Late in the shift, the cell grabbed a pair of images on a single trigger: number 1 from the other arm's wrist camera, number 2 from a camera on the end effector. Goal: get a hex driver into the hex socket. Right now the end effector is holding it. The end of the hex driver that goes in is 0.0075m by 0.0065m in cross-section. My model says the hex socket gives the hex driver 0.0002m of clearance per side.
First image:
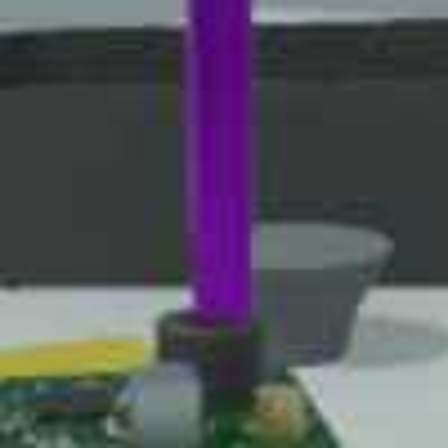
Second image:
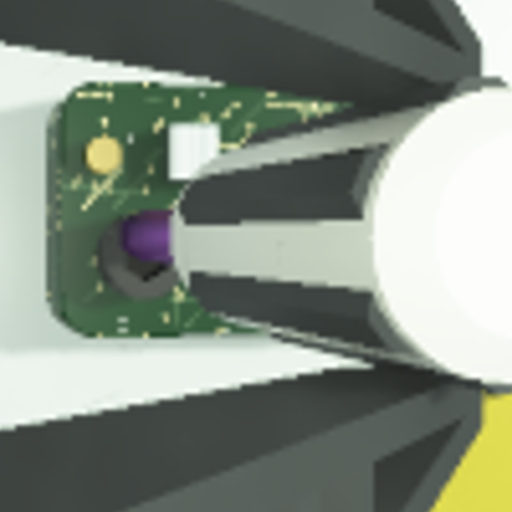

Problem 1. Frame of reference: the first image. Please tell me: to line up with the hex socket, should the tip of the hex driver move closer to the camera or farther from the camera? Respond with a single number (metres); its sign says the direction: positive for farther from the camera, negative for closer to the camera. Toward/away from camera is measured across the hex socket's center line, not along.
0.0029

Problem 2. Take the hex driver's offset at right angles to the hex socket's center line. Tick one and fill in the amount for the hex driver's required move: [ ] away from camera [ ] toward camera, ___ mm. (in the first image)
Away from camera, 2.9 mm

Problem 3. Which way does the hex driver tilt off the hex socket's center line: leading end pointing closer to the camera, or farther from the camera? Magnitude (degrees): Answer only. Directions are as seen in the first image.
0°

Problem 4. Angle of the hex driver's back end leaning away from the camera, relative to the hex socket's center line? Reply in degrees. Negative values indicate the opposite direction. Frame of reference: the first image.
0
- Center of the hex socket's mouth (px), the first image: (209,318)
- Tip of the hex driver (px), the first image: (222,316)
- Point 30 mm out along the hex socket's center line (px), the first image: (209,70)
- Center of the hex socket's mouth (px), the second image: (146,256)
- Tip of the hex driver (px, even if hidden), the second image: (140,235)
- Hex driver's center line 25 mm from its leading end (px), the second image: (172,235)
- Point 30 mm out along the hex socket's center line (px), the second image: (184,259)
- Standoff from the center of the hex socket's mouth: 0.0011 m
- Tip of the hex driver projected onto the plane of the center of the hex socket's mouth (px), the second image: (139,235)
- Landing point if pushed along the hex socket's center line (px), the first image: (221,325)

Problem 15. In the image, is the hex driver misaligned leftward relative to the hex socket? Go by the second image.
Yes

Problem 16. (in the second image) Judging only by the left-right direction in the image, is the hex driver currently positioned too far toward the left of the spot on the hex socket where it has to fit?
Yes
